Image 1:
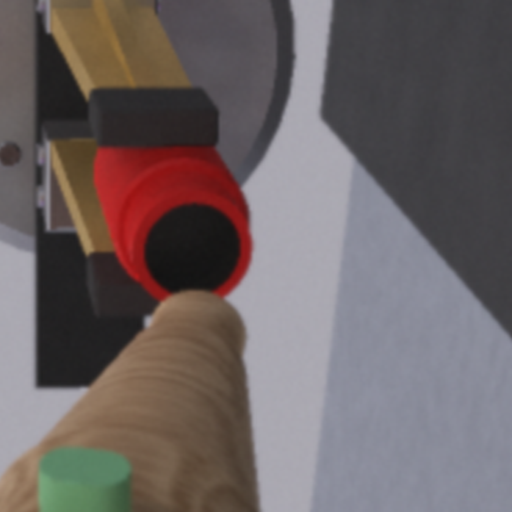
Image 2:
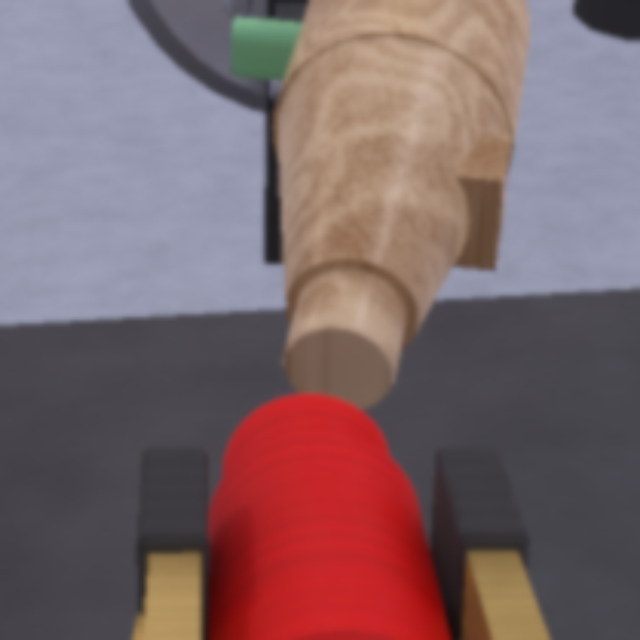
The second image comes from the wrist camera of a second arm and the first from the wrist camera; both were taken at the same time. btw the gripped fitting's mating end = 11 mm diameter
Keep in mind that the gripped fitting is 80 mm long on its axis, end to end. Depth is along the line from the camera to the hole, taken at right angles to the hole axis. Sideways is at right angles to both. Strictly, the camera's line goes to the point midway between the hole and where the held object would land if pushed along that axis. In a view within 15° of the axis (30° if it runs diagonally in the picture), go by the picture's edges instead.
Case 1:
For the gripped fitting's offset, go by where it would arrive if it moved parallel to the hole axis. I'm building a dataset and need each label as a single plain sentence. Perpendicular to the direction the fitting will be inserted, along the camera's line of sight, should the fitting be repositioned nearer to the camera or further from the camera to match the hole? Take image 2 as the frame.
It should be repositioned further from the camera.
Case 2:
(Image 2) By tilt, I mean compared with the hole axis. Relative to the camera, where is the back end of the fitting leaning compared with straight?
Toward the camera
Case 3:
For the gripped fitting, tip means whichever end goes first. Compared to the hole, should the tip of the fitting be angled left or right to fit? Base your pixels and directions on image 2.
Right.
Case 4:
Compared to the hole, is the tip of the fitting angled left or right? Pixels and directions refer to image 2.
Left.
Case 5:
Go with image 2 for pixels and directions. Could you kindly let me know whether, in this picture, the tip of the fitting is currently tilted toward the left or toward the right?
The tip is tilted toward the left.
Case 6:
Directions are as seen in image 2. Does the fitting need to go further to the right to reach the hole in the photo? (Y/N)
N
